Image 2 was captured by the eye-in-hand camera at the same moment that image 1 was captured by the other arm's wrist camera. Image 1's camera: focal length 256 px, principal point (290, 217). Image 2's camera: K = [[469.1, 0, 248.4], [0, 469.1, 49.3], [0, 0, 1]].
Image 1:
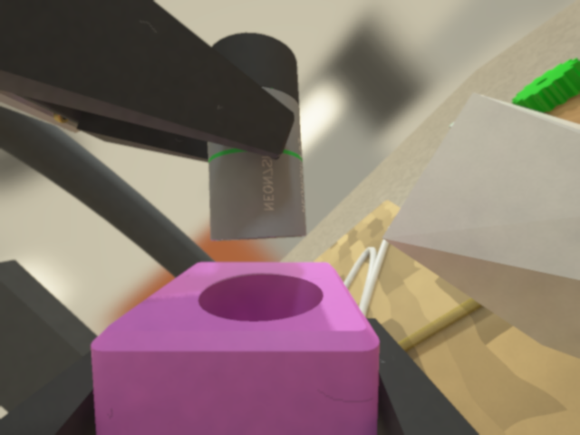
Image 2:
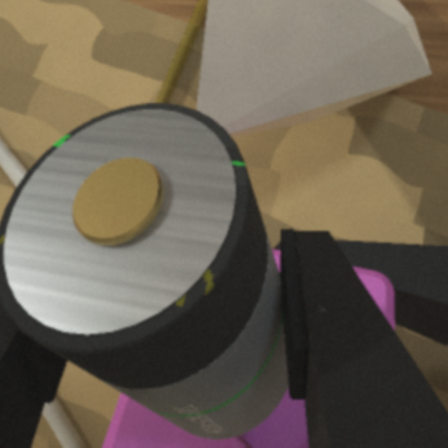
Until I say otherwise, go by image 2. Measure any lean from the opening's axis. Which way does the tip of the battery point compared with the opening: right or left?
Right
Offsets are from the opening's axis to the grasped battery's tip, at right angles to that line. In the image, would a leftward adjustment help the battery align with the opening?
No
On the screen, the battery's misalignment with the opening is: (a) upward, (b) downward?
(a) upward
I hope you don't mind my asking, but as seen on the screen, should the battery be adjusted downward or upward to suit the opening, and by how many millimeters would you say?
Downward, 0.7 mm
